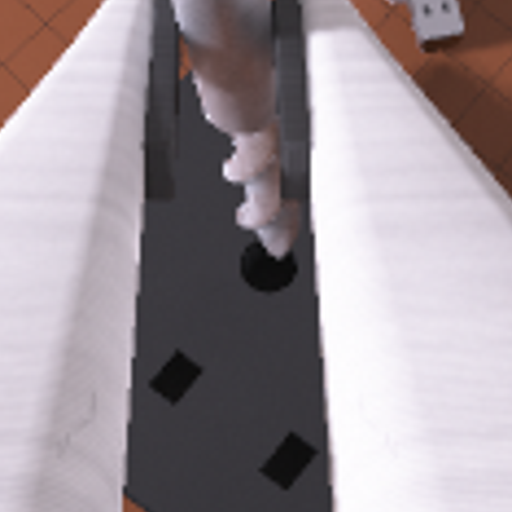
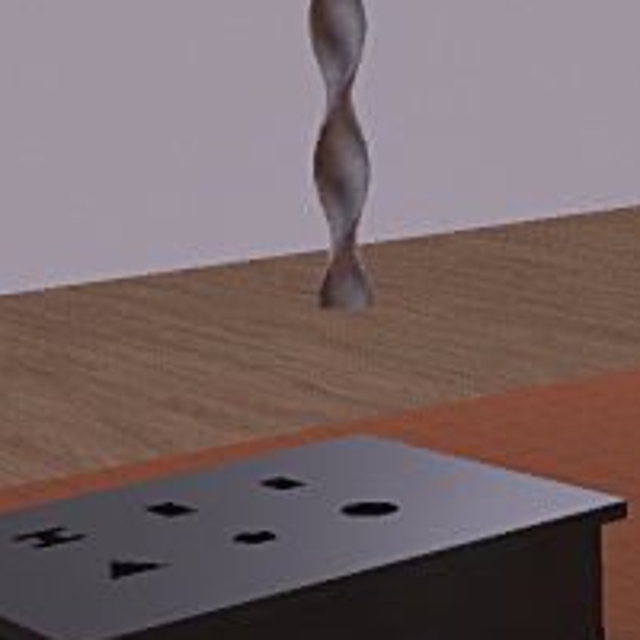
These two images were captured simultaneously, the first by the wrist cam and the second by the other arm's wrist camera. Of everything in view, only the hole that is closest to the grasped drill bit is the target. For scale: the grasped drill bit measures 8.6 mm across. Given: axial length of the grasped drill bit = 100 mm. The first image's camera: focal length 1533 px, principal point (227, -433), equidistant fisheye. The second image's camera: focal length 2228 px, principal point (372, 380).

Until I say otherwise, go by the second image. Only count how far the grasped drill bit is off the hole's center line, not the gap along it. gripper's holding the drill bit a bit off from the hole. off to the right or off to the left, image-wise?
to the left
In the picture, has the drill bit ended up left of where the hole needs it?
Yes
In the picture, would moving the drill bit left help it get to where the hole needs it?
No
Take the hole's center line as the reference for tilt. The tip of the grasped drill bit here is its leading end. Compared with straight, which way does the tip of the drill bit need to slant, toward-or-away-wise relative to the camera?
Away from the camera
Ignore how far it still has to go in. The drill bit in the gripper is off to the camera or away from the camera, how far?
Away from the camera, 1 mm.
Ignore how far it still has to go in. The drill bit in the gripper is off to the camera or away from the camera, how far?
Away from the camera, 1 mm.
